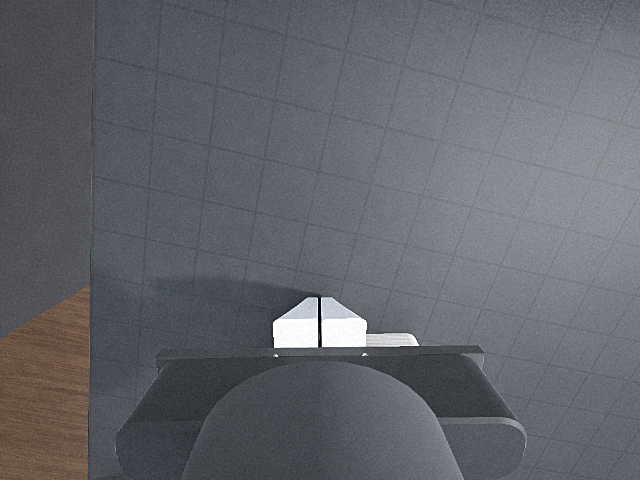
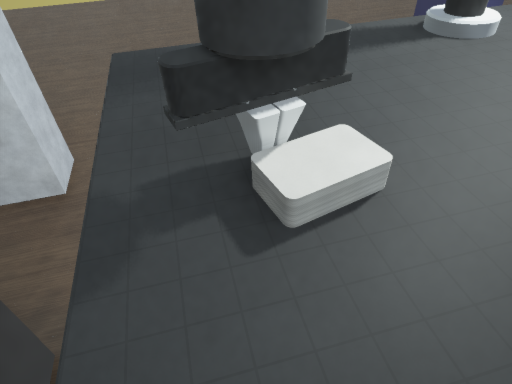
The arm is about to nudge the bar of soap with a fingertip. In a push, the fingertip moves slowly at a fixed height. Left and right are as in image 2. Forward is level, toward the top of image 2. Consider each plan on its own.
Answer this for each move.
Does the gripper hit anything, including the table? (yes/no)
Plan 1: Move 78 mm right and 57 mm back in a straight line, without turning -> yes
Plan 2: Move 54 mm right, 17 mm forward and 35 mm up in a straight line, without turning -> no
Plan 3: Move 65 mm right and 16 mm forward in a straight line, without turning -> yes
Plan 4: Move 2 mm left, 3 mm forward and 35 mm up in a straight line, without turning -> no
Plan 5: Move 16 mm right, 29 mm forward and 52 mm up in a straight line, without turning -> no
